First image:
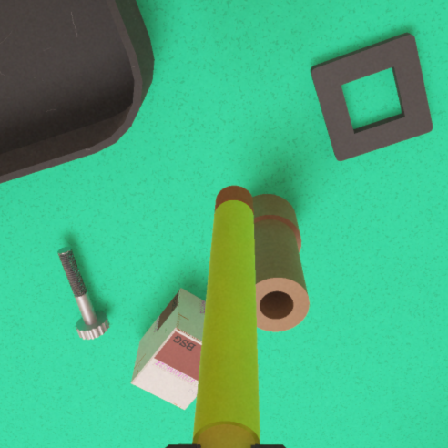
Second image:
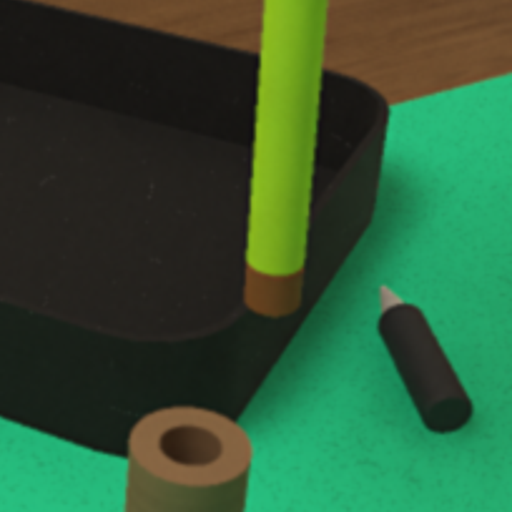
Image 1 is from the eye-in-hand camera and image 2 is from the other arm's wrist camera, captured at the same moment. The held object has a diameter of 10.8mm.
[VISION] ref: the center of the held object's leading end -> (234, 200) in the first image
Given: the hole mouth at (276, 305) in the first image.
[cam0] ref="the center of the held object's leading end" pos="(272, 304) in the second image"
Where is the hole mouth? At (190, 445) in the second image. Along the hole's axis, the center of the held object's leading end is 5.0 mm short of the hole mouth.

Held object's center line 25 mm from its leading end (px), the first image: (232, 245)
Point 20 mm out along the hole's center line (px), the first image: (281, 344)
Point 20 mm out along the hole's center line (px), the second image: (200, 352)
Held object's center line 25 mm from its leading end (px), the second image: (280, 193)
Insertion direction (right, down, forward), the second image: [-0.03, 0.88, 0.48]
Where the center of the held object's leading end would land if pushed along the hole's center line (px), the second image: (269, 325)
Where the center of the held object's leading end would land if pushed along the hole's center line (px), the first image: (234, 193)
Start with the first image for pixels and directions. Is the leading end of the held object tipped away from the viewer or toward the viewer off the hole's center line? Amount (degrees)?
2° toward
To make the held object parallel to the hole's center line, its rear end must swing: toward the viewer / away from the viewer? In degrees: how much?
2° toward
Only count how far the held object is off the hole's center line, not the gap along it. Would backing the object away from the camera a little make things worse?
No
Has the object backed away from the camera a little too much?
No
